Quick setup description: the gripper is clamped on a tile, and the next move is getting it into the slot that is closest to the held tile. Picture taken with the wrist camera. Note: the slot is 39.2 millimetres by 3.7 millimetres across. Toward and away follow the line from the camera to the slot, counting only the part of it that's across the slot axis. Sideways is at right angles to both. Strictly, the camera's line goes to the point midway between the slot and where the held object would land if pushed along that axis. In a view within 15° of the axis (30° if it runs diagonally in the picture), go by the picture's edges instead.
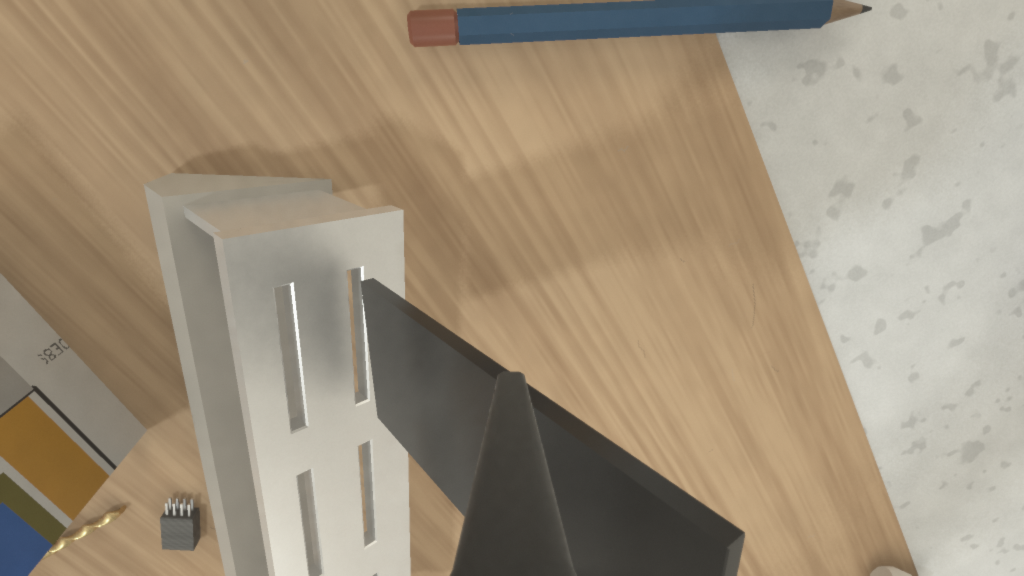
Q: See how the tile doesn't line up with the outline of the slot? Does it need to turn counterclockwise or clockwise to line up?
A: clockwise
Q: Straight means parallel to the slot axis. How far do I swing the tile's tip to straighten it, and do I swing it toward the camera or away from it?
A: 8°, toward the camera
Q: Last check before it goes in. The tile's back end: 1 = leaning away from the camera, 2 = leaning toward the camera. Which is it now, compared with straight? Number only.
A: 2
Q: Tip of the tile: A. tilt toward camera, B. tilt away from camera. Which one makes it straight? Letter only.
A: A
